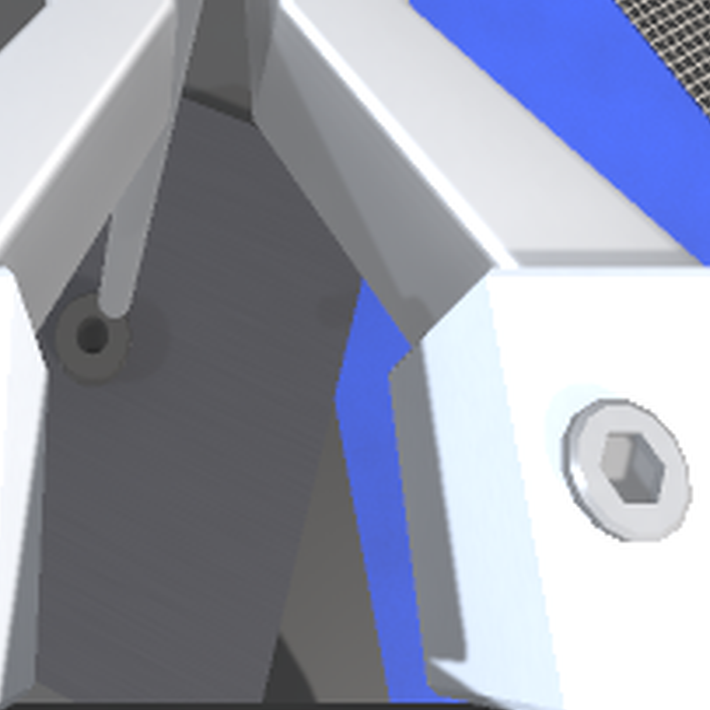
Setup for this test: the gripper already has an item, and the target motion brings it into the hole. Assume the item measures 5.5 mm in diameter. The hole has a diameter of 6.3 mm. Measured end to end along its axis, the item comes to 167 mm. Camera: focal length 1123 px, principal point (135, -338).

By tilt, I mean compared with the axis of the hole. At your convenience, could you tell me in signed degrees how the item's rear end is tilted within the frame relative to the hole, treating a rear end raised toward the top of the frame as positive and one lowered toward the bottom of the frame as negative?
+2°
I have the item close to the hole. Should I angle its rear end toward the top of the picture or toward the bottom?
Bottom
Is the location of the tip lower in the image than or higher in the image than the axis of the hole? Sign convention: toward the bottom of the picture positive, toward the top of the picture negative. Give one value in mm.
-0.1
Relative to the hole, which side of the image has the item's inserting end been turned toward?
Left
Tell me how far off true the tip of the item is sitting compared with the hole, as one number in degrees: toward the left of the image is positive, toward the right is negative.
3°
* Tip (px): (114, 300)
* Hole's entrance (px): (92, 335)
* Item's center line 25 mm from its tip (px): (123, 256)
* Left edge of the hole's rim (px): (75, 334)
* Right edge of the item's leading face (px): (130, 300)
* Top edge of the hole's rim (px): (92, 316)
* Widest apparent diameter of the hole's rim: 38 px
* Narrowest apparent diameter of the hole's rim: 33 px
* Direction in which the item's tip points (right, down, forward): [-0.07, 0.68, 0.73]
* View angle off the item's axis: 14 deg
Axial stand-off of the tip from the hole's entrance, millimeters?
Can't tell exactly when looking along the axis: probably 15 to 41 mm. A look from the side would help.
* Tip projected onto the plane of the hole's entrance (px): (114, 334)
